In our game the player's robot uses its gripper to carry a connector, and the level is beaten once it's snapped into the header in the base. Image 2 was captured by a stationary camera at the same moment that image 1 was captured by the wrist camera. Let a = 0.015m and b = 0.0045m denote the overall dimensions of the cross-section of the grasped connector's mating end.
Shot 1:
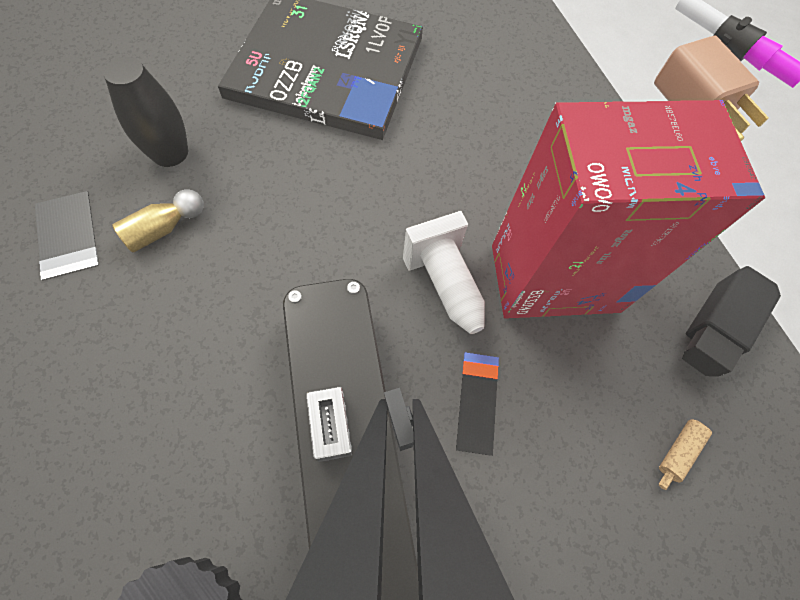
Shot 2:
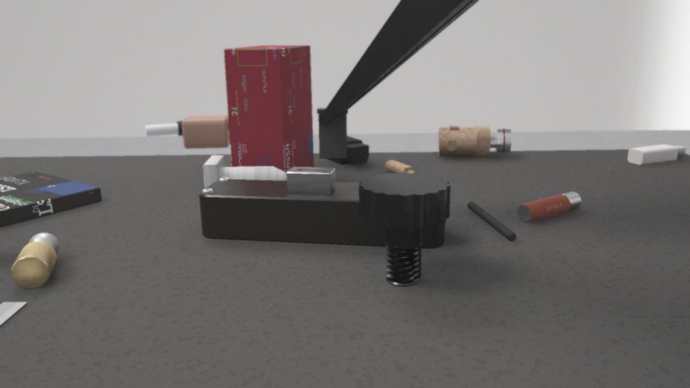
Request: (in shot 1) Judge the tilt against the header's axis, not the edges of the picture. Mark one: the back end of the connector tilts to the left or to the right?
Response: left
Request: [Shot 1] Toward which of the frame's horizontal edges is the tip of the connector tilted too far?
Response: Toward the top edge
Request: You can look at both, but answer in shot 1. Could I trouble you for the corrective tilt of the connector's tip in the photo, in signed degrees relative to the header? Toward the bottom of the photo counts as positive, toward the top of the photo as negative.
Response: +1.6°
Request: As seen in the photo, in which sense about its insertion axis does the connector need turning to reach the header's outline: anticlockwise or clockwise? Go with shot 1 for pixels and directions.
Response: clockwise
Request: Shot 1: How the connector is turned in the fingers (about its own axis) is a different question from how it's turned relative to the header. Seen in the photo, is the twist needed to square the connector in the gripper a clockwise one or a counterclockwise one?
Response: It's a clockwise twist.
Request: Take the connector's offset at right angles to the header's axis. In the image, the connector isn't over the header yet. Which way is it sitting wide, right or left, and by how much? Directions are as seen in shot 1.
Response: Right, 25.2 mm
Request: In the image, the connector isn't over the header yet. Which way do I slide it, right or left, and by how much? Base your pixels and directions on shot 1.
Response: Left, 25.2 mm
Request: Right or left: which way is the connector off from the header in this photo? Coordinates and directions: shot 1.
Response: It's off to the right.
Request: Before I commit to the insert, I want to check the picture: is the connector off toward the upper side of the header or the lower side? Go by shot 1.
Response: It's off toward the lower side in the picture.
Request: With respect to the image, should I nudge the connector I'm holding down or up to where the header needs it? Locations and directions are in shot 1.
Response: up
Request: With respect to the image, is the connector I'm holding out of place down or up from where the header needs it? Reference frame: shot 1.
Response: down
